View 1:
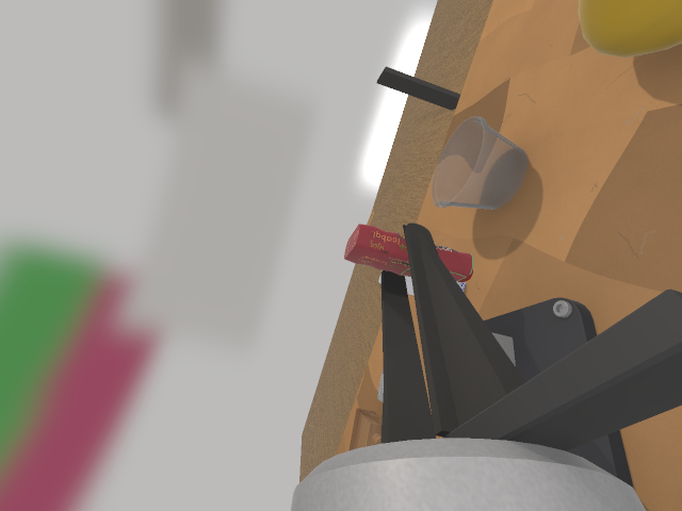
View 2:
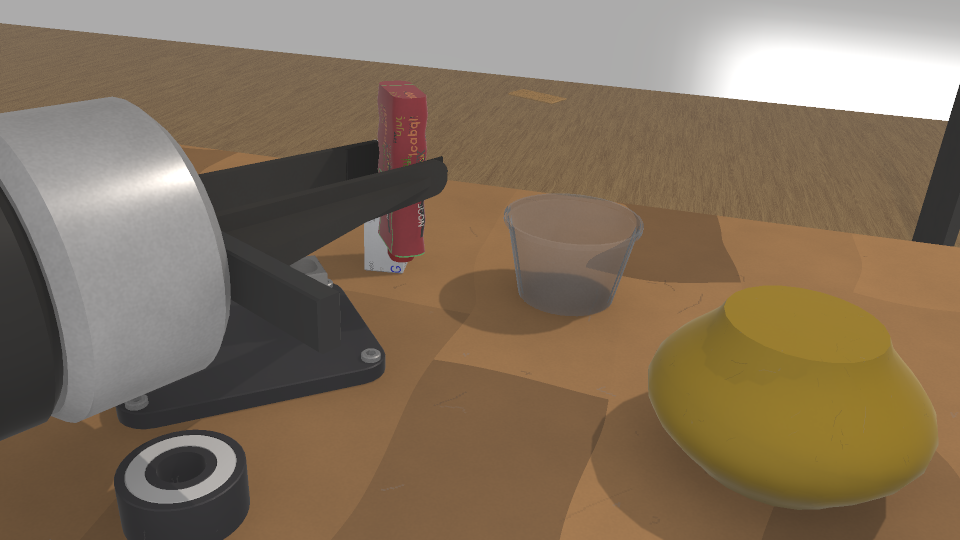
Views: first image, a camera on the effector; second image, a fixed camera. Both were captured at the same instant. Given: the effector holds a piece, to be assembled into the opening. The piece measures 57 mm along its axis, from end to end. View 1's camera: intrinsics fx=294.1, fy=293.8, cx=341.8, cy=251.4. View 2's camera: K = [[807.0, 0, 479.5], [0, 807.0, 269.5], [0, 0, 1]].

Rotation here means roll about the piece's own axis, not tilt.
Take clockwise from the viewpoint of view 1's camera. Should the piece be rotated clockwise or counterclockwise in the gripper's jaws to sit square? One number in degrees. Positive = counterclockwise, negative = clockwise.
28
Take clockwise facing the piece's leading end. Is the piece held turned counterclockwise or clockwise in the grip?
counterclockwise
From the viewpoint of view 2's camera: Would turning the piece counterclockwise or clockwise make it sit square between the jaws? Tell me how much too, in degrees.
counterclockwise, 28 degrees
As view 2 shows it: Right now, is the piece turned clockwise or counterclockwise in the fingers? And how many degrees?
clockwise, 28 degrees
